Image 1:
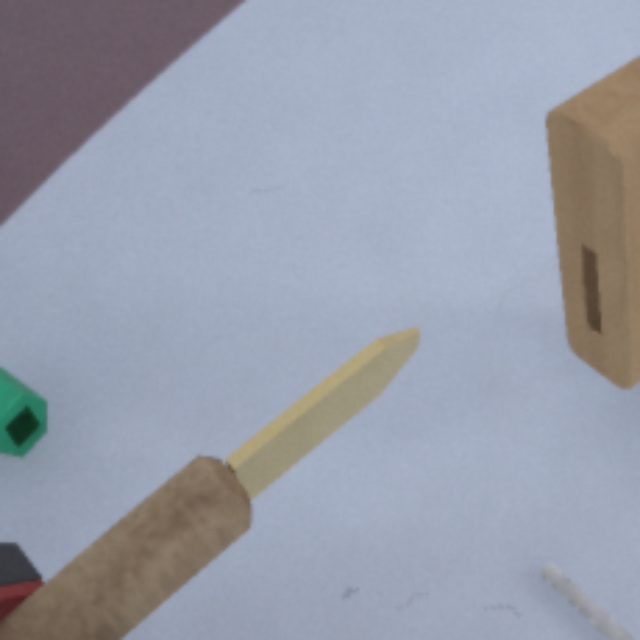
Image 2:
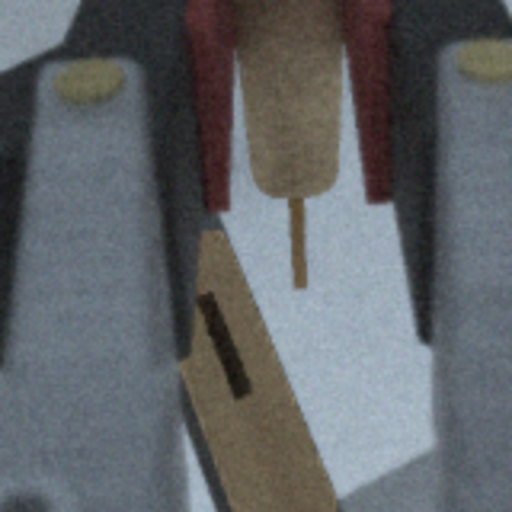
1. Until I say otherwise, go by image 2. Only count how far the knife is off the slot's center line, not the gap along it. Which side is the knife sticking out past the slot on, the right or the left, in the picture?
right
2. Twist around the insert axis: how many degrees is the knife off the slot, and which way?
21°, clockwise
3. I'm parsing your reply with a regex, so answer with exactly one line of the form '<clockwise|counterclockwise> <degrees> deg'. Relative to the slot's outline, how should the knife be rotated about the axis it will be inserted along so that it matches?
counterclockwise 21 deg
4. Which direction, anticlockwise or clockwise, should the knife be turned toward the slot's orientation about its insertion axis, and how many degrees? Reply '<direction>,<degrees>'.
anticlockwise,21
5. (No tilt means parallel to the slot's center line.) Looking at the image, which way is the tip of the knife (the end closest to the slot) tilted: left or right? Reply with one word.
right
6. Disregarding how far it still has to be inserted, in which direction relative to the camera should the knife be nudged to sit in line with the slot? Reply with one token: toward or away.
toward
